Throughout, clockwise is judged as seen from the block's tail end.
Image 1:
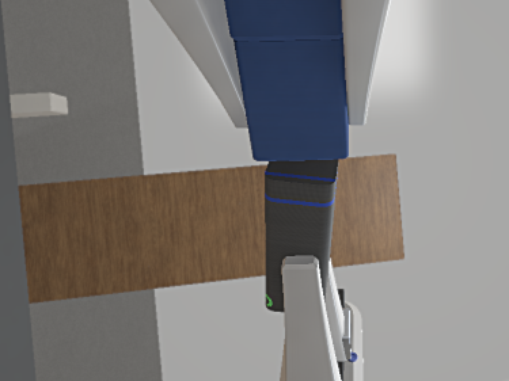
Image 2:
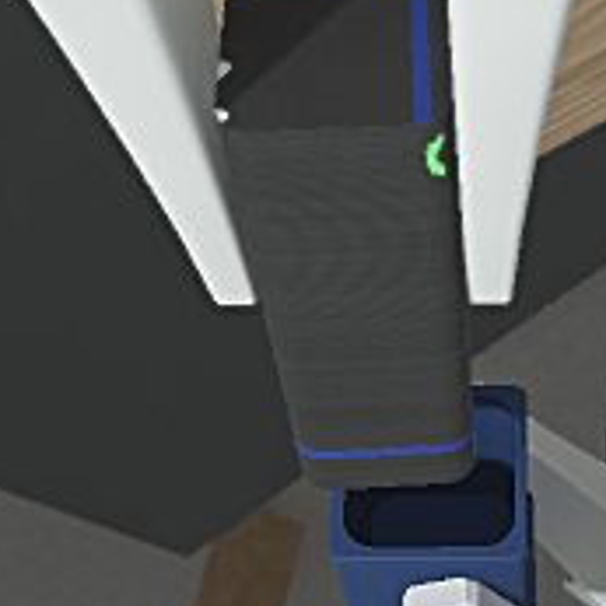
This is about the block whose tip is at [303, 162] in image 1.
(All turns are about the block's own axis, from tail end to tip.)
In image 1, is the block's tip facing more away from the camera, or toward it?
toward
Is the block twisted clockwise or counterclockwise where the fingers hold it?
counterclockwise
